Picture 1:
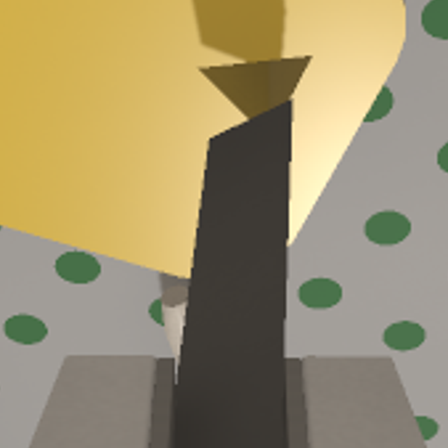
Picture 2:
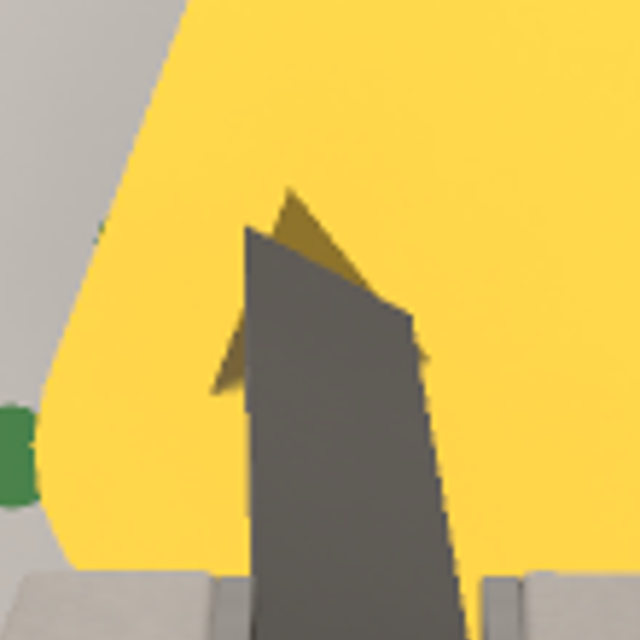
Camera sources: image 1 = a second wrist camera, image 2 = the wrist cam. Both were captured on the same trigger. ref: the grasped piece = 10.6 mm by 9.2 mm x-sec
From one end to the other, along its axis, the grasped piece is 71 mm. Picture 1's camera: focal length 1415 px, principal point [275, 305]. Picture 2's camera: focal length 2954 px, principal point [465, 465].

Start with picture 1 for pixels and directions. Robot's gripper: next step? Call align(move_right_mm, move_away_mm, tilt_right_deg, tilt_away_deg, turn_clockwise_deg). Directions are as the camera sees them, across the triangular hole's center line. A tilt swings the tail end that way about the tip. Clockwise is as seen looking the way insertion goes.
align(-0.5, -1.4, 2, 11, 21)
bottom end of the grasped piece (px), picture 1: [263, 139]
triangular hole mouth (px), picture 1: [259, 88]
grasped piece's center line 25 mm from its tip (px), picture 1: [255, 260]
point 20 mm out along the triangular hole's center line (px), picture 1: [258, 204]
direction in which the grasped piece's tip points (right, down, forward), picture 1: [0.03, -0.57, 0.82]
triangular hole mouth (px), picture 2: [310, 315]
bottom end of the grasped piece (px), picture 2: [300, 313]
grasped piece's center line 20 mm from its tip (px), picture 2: [311, 453]
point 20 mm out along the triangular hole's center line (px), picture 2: [309, 378]
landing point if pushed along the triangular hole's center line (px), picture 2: [301, 292]
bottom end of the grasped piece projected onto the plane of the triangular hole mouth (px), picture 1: [264, 98]

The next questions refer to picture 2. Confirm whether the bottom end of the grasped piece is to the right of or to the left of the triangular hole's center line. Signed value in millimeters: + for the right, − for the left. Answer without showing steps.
-0.5
